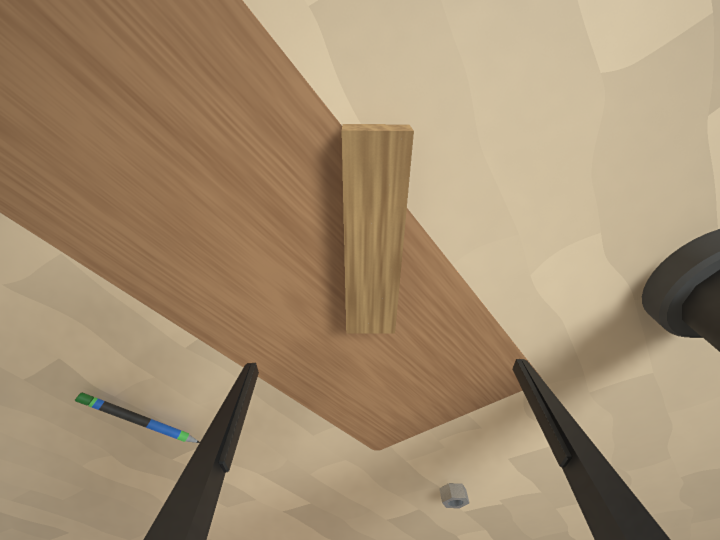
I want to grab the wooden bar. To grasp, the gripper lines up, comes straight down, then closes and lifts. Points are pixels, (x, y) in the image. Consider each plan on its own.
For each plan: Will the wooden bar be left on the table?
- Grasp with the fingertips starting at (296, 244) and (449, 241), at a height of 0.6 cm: No.
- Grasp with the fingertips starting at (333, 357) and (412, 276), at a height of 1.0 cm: Yes.
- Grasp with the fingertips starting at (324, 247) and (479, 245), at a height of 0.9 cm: No.
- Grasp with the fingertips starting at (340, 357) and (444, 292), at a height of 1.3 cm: Yes.
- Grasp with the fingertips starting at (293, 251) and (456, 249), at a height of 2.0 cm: Yes.
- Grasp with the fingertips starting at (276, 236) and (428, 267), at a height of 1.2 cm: No.
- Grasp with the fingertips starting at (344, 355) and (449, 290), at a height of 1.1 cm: Yes.
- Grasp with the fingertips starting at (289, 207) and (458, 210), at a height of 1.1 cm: No.
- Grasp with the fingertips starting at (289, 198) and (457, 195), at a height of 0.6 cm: No.
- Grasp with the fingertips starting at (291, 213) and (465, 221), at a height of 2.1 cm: Yes.
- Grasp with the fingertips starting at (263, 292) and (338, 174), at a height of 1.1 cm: Yes.
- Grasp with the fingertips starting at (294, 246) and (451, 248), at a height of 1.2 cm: No.
